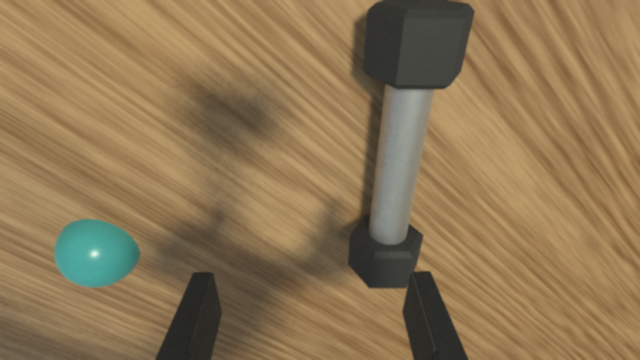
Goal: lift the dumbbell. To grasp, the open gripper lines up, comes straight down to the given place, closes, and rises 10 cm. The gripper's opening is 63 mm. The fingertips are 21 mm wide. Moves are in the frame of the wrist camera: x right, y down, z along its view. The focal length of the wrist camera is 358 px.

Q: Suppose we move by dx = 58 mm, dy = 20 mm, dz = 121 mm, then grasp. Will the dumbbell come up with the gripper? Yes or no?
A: No

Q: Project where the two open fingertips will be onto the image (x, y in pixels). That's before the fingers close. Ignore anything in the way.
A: (356, 265) and (449, 265)

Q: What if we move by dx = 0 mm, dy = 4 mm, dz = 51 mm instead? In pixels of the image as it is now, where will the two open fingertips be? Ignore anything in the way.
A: (248, 268) and (380, 267)

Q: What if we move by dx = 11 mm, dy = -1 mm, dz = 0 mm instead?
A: (252, 289) and (440, 288)

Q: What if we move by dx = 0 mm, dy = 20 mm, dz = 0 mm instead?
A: (218, 353) and (406, 351)

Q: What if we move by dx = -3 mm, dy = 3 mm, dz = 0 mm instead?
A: (209, 302) and (398, 301)

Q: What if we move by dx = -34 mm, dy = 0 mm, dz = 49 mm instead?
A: (176, 260) and (310, 260)

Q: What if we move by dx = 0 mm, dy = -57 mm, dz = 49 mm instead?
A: (247, 140) and (381, 140)

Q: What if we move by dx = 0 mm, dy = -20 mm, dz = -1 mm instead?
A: (217, 233) and (406, 233)

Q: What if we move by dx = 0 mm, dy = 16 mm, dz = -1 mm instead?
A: (217, 344) and (407, 342)
